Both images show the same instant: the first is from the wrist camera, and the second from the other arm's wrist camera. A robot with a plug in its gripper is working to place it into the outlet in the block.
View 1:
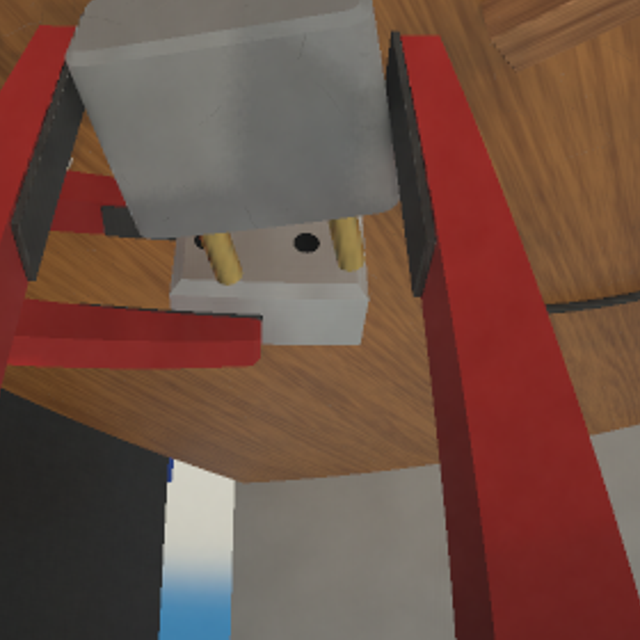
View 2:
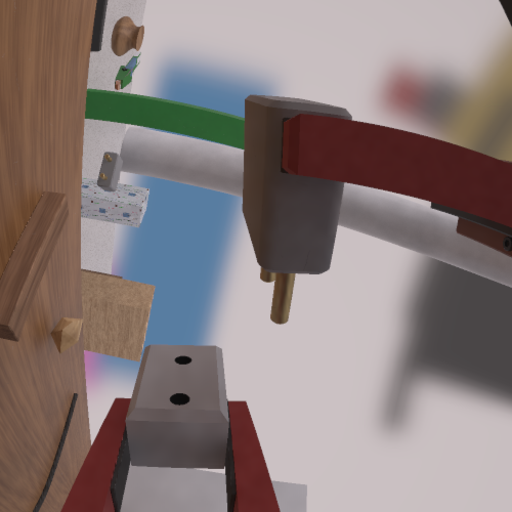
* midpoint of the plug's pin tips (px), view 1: (290, 270)
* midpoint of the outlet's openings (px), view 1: (256, 241)
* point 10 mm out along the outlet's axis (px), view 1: (257, 207)
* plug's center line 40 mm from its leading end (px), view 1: (231, 65)
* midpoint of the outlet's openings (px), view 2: (181, 378)
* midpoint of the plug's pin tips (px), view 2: (272, 298)
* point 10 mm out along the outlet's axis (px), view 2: (181, 345)
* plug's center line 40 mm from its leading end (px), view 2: (287, 141)
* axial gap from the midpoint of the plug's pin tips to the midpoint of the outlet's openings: 21 mm
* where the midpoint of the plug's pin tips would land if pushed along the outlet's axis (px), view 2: (264, 368)
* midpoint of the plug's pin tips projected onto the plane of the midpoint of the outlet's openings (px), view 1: (285, 343)
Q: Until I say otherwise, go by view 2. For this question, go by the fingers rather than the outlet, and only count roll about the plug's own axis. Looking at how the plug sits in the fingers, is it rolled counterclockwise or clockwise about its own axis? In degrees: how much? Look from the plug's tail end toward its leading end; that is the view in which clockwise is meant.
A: clockwise, 0.2°
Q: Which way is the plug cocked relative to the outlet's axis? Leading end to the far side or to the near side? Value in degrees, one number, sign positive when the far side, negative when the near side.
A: 12.6
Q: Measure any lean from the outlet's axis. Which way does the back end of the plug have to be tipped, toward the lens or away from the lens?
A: Away from the lens
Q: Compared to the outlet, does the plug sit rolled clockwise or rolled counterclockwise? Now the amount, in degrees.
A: 0.0°
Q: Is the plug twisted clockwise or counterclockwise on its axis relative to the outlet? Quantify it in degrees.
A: 0.0°
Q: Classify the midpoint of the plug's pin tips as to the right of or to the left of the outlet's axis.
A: right
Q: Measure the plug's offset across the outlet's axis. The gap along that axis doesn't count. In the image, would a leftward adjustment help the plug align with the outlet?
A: Yes
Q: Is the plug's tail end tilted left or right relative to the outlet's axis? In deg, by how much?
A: left, 0.6°
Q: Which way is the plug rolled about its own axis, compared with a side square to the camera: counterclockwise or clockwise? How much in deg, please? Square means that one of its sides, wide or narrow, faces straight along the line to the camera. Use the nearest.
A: counterclockwise, 12.9°
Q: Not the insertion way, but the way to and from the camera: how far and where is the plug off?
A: 8 mm too far from the camera
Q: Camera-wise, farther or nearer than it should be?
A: Farther
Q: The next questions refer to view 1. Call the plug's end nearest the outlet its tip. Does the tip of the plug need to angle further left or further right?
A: Further left
